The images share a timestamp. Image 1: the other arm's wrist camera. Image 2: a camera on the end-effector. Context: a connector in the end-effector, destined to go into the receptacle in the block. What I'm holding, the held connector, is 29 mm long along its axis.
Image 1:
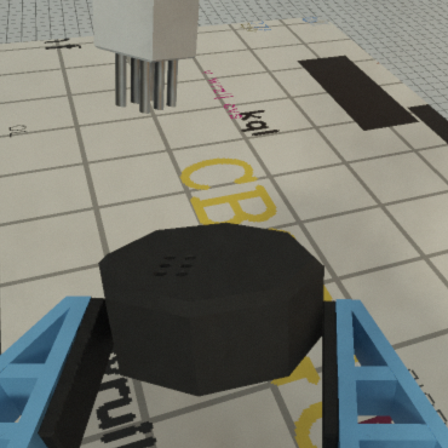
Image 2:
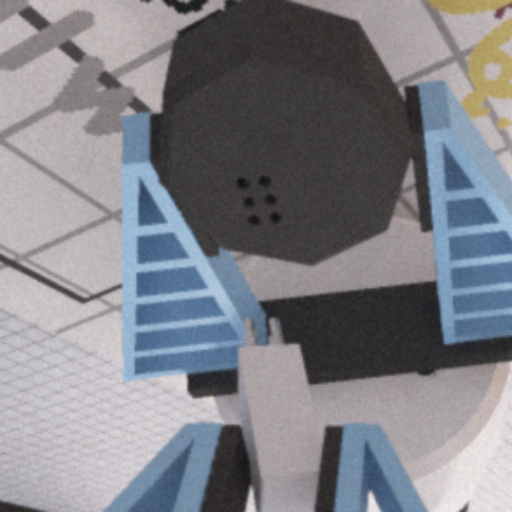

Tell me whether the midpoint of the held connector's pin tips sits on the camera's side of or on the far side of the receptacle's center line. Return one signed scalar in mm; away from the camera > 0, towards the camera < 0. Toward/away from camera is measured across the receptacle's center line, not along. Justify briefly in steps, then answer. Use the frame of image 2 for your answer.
Image 2: tip at [260, 339], receptacle at [259, 201]
Image 1: tip at [146, 105], receptacle at [175, 265]
Let g be the gap along the axis, d the offset away from image 2's camera, and s the offset to the right in image 2
s ≈ 1.6 mm
In image 2 it looks 19.1 mm out along the axis: 0.59 g + 0.81 d - 0.01 s = 19.1
In image 1 it looks 22.2 mm out along the axis: 0.92 g - 0.32 d - 0.21 s = 22.2
Solving: g = 26.1 mm, d = 4.6 mm
Final answer: 4.6
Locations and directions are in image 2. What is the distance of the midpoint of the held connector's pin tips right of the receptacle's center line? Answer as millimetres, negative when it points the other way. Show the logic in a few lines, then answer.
Tip at [260, 339], receptacle at [259, 201]
Gap along the axis ≈ 26.0 mm
Pushed straight in, it lands at [267, 226]
Its miss has a component of 10.0 px right
Scale that way ≈ 6.39 px/mm
Offset = 10.0 / 6.39 = 1.6 mm
Final answer: 1.6
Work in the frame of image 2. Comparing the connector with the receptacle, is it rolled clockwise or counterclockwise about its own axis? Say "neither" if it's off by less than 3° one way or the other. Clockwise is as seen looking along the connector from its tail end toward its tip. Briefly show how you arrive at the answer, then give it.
Across its tip, its midline runs from [245, 339] to [276, 338]
Matched to the receptacle, that would run from [245, 342] to [276, 335]
So it's rolled about 16° clockwise
Final answer: Clockwise
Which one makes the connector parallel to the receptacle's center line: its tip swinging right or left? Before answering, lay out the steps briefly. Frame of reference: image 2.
Tip at [260, 339]
20 mm back along its center line: [281, 447]
If it were straight, that would be at [254, 448]
The difference has a component of 27.3 px right
At about 7.83 px/mm, that's 27.3 / 7.83 = 3.5 mm
Its tail end leans asin(3.5 / 20) = 10° that way, so its tip points left
Final answer: Right
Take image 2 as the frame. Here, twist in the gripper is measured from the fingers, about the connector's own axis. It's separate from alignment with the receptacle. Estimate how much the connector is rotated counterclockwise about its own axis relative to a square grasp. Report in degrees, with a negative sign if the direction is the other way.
-11
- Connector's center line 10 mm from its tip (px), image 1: [148, 25]
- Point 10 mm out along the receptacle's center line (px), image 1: [168, 207]
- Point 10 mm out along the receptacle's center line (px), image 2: [256, 241]
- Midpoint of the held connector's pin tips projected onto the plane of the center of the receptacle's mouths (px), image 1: [169, 276]
